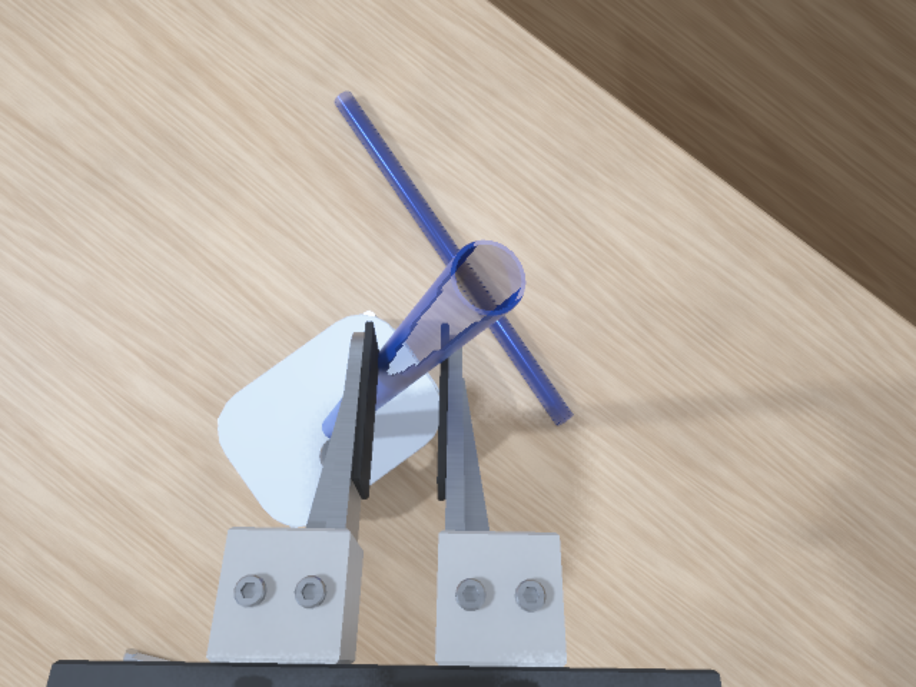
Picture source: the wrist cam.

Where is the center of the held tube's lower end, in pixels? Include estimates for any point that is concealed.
(334, 426)
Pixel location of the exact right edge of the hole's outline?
(357, 455)
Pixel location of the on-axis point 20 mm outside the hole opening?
(328, 462)
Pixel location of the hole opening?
(338, 455)
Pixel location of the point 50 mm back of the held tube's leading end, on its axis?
(352, 409)
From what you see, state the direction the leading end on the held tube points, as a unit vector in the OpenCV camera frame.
[-0.28, 0.22, 0.93]
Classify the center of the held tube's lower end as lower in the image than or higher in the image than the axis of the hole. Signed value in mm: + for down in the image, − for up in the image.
-11.8
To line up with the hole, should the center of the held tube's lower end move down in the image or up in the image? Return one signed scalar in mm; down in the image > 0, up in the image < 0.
11.8
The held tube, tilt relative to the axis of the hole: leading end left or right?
left
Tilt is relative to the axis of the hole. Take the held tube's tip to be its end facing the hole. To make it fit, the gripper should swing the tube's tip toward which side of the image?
Right
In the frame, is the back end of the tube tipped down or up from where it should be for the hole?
up
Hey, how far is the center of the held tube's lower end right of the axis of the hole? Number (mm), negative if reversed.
0.4
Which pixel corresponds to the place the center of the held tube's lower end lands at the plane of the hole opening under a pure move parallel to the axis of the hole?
(339, 424)
